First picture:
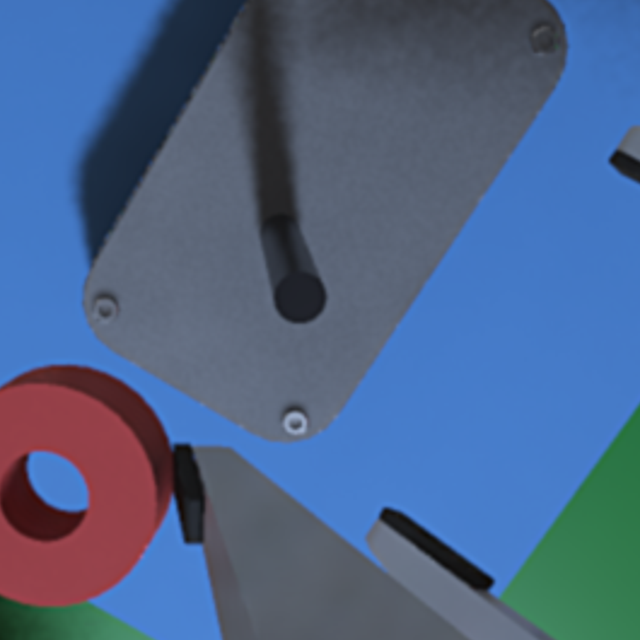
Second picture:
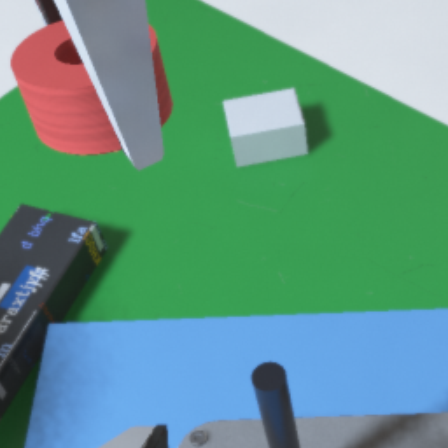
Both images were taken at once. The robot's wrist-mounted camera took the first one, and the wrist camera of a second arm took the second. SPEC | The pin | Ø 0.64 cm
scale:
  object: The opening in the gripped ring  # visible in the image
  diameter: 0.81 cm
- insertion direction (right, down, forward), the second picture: [0.04, 0.51, 0.86]

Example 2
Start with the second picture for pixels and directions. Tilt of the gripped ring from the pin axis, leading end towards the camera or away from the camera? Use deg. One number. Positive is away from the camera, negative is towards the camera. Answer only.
-8

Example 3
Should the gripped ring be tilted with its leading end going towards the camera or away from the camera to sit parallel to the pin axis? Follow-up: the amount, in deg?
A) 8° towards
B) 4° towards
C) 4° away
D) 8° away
D
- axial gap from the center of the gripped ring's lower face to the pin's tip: 0.046 m
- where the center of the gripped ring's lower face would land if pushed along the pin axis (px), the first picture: (103, 359)
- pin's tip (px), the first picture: (300, 298)
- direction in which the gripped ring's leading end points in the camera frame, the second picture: [0.07, 0.63, 0.78]
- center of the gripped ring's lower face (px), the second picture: (105, 115)
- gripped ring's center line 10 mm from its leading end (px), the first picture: (43, 496)
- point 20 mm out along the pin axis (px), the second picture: (253, 309)

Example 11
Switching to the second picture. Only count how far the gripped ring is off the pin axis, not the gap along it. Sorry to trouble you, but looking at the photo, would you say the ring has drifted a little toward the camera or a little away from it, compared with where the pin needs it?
away

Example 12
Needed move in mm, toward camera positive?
21 mm
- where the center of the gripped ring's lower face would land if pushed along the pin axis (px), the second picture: (172, 307)
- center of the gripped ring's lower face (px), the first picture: (69, 468)
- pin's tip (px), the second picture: (268, 376)

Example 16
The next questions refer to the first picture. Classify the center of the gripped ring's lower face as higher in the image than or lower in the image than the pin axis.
lower

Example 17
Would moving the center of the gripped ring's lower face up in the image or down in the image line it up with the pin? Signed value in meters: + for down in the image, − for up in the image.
-0.008
